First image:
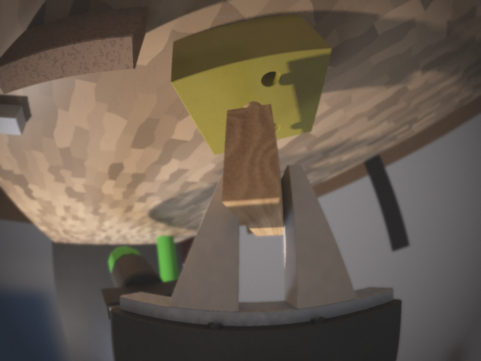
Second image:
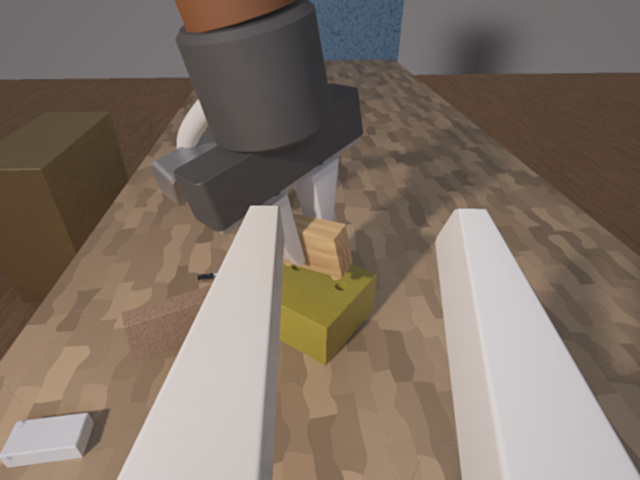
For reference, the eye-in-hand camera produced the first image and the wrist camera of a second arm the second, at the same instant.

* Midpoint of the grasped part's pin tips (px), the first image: (260,135)
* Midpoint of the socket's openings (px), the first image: (272,107)
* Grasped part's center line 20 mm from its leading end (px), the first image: (262,173)
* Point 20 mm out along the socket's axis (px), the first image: (284,139)
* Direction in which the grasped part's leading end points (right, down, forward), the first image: [0.01, -0.91, 0.41]
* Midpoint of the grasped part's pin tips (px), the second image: (312,269)
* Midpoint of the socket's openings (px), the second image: (318,276)
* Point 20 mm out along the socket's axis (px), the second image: (318,254)
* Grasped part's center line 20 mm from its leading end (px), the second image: (306,248)
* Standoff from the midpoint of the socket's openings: 13.7 mm
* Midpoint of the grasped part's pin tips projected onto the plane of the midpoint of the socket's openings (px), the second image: (312,284)
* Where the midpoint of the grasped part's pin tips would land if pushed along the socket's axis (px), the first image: (253,114)
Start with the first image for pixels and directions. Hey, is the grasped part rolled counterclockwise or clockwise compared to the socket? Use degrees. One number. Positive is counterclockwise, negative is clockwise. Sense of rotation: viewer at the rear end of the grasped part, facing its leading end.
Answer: 4
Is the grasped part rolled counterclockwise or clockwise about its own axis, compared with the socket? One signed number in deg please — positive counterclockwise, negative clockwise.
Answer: 4
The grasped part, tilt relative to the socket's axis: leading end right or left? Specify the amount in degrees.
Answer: Right, 10 degrees
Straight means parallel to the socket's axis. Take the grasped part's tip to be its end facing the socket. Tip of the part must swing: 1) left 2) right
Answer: 1
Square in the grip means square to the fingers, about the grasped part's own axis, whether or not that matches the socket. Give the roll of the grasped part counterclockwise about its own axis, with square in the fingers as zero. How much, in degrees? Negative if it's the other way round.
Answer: 14
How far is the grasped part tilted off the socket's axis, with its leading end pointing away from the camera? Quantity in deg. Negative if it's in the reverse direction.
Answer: 7
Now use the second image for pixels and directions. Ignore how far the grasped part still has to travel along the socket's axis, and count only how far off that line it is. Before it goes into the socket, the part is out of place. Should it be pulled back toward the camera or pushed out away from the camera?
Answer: Pushed out
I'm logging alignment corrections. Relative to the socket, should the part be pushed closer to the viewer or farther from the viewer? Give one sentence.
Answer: It should be pushed farther from the viewer.
